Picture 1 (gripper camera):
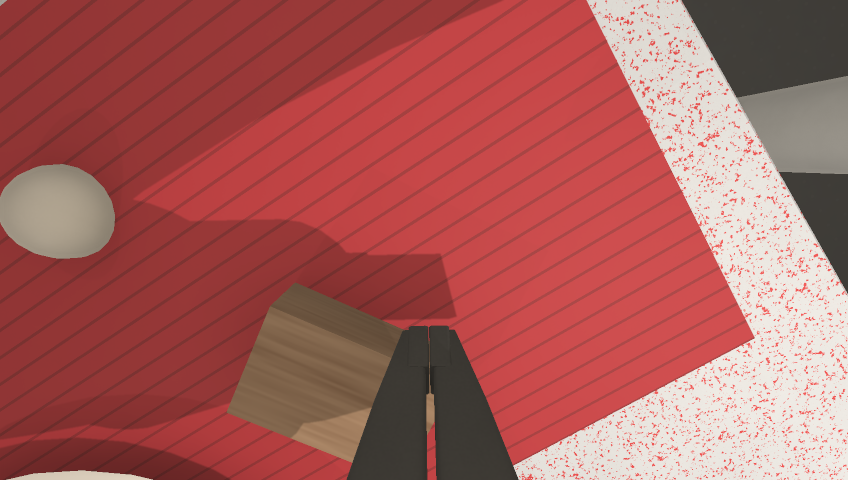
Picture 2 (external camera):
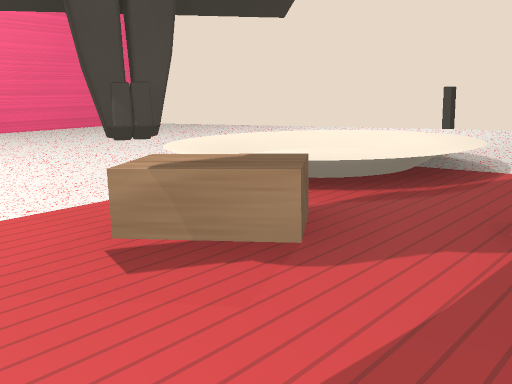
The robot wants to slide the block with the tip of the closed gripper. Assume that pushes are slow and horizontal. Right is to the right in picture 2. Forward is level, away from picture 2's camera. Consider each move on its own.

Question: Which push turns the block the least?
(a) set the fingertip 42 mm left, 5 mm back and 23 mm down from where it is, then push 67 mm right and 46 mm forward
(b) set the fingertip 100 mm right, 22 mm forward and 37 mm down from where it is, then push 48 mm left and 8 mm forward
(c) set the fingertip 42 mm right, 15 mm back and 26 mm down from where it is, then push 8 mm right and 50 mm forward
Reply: (b)

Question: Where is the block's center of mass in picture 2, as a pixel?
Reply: (217, 192)

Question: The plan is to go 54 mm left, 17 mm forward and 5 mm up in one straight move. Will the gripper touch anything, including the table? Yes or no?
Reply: No
